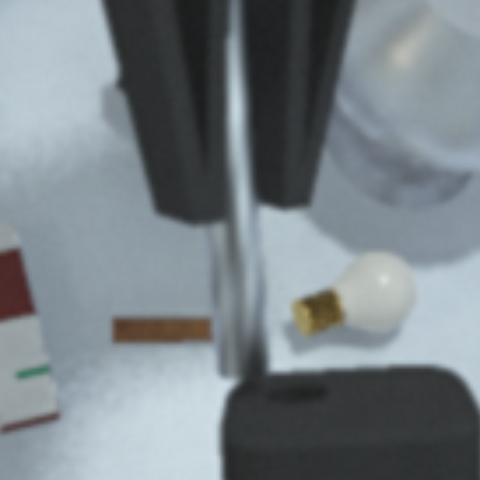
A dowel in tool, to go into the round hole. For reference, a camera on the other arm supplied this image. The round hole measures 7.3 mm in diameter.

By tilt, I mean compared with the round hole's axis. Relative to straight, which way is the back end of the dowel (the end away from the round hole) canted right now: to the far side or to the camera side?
Camera side
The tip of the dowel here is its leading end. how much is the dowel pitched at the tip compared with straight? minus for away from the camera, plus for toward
-8°
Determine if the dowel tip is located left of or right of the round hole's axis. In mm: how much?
Left, 5.7 mm
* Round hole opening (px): (296, 392)
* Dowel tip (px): (243, 368)
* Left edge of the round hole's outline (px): (263, 394)
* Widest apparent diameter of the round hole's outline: 64 px
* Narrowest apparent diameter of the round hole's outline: 20 px
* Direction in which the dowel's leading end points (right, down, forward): [0.04, 0.95, 0.32]
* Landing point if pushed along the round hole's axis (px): (245, 392)
